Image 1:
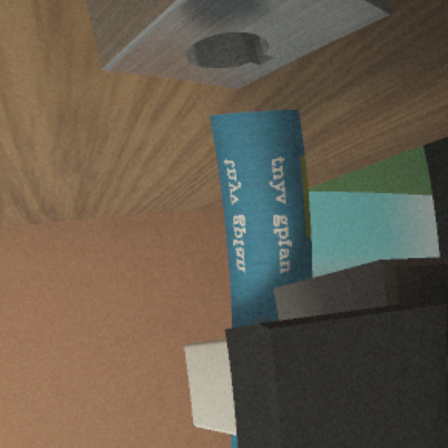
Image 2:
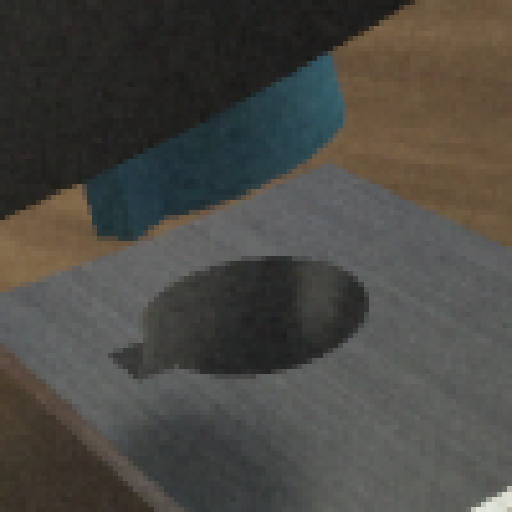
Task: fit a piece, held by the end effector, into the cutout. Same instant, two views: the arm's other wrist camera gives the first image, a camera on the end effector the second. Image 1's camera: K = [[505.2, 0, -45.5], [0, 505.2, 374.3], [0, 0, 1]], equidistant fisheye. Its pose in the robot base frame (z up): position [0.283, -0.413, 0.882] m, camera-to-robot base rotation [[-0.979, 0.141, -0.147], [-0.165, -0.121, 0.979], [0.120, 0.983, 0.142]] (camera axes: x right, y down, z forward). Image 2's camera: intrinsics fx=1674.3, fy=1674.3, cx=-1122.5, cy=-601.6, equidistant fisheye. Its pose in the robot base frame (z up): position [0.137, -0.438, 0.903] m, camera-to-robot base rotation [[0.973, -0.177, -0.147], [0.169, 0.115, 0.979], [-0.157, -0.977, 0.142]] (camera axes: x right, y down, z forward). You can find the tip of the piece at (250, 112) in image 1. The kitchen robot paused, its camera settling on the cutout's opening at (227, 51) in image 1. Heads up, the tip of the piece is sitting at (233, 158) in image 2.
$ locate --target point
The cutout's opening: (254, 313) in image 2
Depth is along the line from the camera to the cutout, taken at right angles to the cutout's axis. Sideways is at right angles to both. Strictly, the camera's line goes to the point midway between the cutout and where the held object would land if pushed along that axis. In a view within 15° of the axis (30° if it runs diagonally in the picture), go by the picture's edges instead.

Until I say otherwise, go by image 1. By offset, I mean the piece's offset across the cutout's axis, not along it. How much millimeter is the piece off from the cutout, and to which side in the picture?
1.7 mm to the right
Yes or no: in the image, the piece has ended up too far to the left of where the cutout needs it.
No
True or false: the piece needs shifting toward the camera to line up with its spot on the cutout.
True
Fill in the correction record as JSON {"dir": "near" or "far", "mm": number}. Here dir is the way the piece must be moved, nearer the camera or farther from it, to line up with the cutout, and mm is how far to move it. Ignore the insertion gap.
{"dir": "near", "mm": 1.9}
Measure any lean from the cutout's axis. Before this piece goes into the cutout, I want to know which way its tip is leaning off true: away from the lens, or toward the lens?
Toward the lens
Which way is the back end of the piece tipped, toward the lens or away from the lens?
Away from the lens
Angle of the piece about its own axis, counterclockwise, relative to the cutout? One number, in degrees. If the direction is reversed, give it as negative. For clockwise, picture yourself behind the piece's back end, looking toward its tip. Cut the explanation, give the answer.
8.5
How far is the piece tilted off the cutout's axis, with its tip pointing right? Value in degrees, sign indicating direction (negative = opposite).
3.0
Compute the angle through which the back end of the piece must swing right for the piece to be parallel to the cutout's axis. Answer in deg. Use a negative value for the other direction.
3.0
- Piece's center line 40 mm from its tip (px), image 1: (268, 297)
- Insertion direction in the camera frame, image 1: [-0.12, -0.98, -0.14]
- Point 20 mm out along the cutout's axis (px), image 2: (262, 60)
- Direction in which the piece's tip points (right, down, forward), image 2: [0.27, 0.88, -0.40]
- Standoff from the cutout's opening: 13.4 mm
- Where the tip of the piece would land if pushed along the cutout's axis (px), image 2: (226, 324)
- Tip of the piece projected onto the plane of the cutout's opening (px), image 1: (236, 53)
